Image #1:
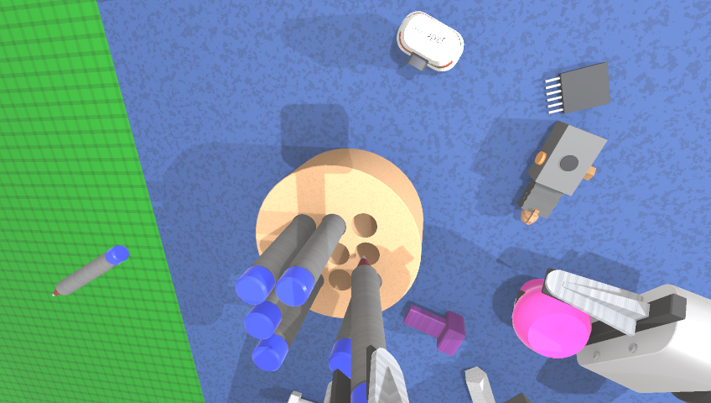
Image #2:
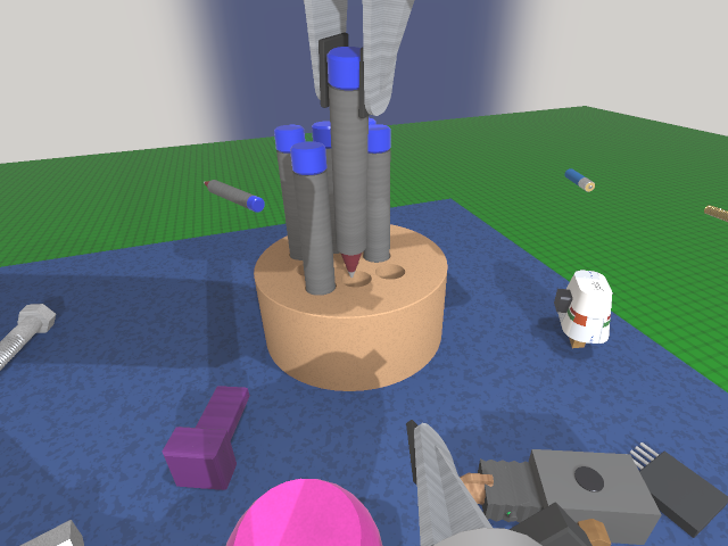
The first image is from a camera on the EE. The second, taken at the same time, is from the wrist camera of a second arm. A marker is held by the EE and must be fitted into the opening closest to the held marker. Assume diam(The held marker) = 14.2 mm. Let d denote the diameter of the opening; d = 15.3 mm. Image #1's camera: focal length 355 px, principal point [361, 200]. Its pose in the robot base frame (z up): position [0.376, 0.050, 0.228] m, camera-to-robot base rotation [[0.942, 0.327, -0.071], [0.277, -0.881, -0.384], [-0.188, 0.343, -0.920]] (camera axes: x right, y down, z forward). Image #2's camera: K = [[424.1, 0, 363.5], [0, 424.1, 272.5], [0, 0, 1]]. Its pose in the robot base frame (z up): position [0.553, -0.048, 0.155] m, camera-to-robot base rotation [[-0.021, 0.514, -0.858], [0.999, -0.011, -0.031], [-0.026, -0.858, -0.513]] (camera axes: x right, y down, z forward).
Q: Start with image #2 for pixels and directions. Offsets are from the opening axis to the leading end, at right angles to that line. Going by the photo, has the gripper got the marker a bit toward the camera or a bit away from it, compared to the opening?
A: A bit away from the camera, 1.6 mm.

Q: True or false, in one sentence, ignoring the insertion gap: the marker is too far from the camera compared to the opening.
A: True, it is too far from the camera.

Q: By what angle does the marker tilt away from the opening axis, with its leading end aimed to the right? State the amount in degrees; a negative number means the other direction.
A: -1

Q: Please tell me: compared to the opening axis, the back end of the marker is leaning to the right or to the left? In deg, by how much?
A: 1 degree right

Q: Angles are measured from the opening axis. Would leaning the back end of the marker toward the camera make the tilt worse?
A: Yes

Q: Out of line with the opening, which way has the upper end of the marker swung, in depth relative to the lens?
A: Toward the lens

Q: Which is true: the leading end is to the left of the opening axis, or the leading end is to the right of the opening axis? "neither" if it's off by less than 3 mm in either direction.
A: neither

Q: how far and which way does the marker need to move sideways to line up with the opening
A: 2.3 mm right
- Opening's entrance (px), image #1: [366, 254]
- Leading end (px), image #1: [363, 256]
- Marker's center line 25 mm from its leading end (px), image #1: [364, 281]
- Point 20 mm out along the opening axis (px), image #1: [360, 271]
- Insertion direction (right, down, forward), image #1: [0.19, -0.34, 0.92]
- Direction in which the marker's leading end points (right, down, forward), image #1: [-0.02, -0.37, 0.93]
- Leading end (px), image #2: [351, 276]
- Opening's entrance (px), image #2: [356, 278]
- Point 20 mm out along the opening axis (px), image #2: [354, 242]
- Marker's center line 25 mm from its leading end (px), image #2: [351, 237]
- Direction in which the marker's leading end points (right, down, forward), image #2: [-0.01, 0.73, 0.68]
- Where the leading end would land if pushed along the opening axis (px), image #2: [351, 277]
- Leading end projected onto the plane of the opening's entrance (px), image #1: [363, 256]

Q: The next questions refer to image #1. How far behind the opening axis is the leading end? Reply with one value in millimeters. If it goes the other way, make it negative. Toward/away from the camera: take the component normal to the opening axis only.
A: 2.4

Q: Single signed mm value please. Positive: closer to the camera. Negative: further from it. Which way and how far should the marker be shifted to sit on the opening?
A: 2.4
